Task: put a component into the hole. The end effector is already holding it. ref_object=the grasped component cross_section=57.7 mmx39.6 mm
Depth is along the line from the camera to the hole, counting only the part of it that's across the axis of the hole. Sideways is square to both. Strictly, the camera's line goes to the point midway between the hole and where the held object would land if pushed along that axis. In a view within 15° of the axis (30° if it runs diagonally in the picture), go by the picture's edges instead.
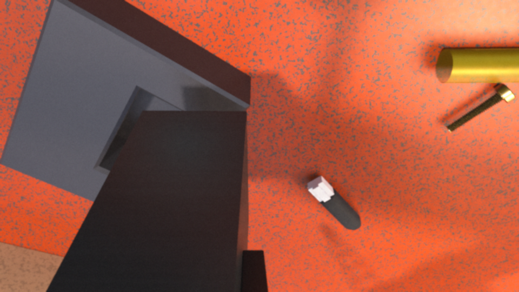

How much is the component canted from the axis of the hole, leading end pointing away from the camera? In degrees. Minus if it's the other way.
+0.2
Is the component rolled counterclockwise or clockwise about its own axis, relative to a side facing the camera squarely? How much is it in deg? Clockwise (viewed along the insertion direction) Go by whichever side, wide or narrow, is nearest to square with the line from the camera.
counterclockwise, 14.4°
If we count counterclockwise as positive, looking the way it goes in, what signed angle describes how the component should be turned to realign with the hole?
-33.6°
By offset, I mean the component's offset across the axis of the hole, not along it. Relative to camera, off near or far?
Near
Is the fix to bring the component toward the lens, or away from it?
Away from the lens, 28 mm.
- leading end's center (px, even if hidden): (201,169)
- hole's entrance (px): (152,149)
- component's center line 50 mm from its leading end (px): (179,270)
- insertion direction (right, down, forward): [0.00, -0.59, 0.81]
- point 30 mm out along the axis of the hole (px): (137,187)
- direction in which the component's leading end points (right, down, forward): [0.01, -0.58, 0.81]
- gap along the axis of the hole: 38 mm
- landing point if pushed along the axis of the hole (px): (210,120)
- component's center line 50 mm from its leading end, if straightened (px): (181,271)
